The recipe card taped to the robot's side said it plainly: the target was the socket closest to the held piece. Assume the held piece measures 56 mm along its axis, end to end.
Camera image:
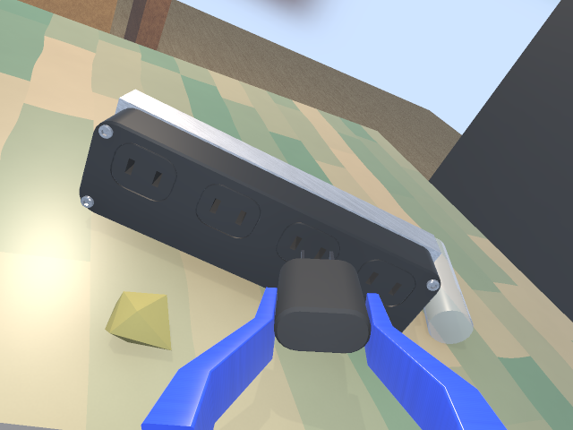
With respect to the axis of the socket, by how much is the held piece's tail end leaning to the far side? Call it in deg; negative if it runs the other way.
-8.6
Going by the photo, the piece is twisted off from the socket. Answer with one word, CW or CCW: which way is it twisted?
CCW
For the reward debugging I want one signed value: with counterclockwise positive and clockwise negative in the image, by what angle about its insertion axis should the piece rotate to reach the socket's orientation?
-24.4°
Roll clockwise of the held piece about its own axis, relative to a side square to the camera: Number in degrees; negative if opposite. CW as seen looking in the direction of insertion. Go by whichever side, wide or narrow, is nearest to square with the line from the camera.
7.3
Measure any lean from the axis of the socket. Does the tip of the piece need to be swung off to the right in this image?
Yes.
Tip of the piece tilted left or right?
Left
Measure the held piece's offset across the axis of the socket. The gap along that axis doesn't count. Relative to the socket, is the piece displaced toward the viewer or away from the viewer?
Toward the viewer
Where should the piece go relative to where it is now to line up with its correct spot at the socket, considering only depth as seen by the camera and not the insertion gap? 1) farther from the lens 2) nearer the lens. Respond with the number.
1
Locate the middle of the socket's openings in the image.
(307, 248)
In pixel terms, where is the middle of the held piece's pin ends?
(316, 256)
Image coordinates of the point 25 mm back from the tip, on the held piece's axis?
(318, 284)
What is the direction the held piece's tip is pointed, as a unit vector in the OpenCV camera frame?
[0.04, -0.34, 0.94]
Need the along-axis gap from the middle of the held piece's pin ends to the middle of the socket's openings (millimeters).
7
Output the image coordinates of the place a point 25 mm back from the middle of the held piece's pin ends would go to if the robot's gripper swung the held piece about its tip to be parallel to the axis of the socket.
(314, 292)
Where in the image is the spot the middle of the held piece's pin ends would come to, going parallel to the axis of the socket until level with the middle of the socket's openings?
(317, 247)
